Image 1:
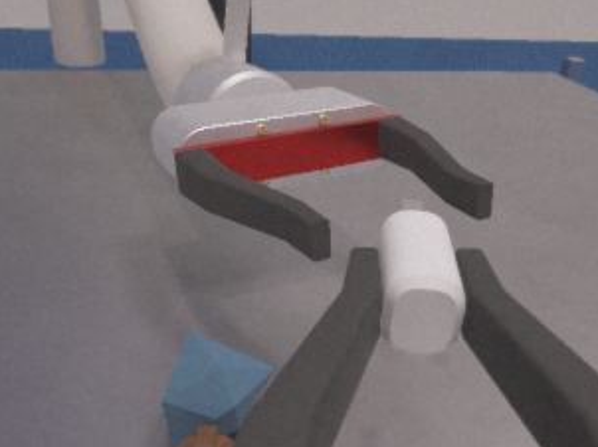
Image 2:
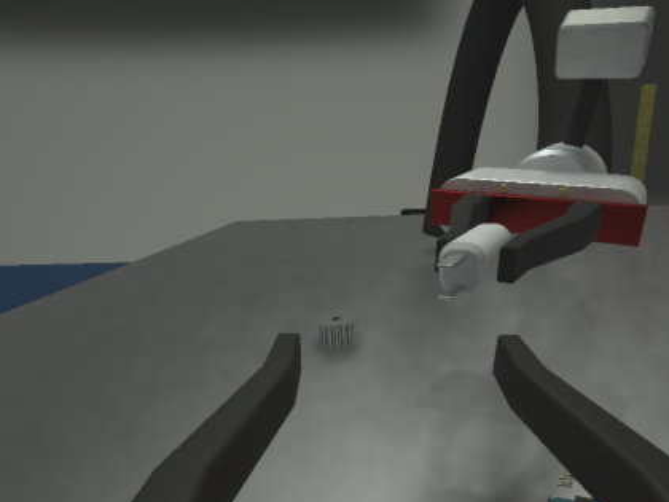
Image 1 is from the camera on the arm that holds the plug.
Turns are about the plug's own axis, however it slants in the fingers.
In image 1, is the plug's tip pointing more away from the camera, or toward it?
away
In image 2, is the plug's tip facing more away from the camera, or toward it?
toward
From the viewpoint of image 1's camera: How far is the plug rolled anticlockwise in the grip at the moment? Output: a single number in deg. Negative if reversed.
-6
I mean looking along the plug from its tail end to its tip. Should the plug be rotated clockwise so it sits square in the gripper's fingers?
no
